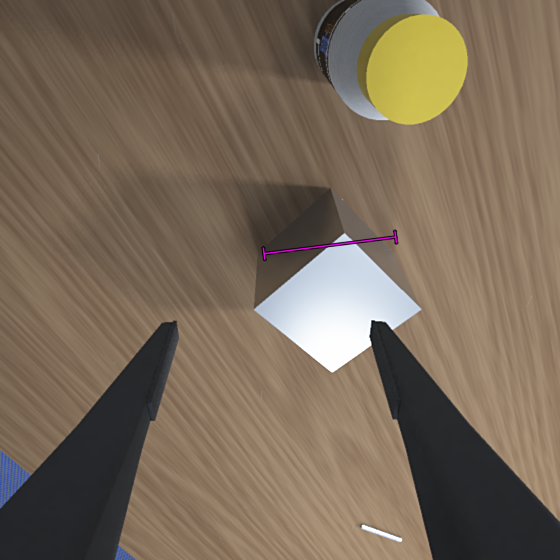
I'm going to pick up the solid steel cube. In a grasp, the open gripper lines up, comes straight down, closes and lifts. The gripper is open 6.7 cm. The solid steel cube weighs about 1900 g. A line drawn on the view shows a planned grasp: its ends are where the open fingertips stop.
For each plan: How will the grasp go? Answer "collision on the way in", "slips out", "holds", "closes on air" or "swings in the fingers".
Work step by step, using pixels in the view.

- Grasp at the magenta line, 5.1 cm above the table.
Open fingertips: [264, 253] and [395, 237]
Way in: clear.
The fingers overlap it by 1.1 cm from their tips.
They meet a corner or a slope.
That's too steep for friction to hold.
Answer: slips out
